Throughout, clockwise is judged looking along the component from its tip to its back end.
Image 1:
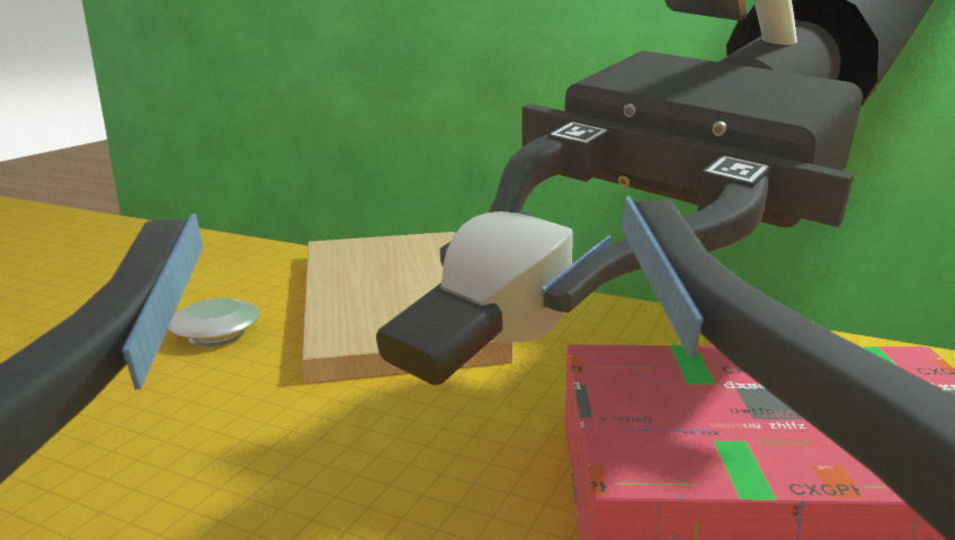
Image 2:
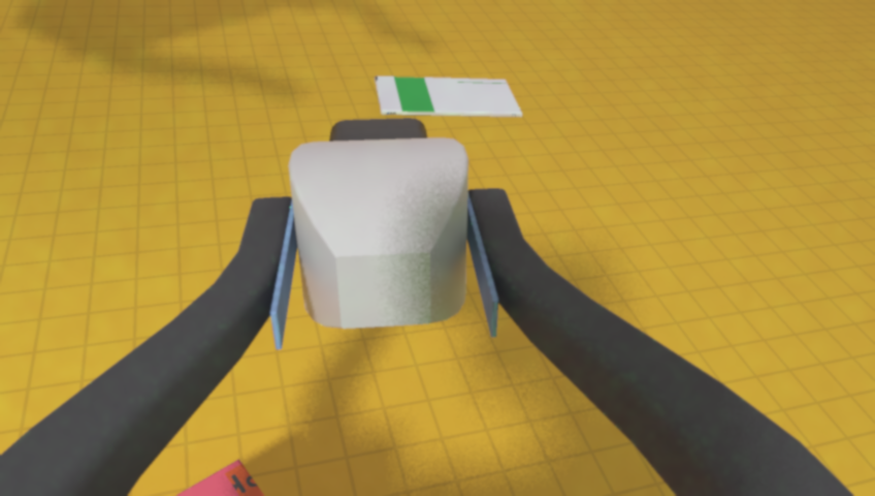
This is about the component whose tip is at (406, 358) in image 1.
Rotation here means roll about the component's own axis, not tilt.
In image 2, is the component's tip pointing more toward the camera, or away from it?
Away
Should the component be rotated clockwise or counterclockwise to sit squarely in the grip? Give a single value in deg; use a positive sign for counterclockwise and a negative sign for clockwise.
0
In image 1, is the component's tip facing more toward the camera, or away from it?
Toward
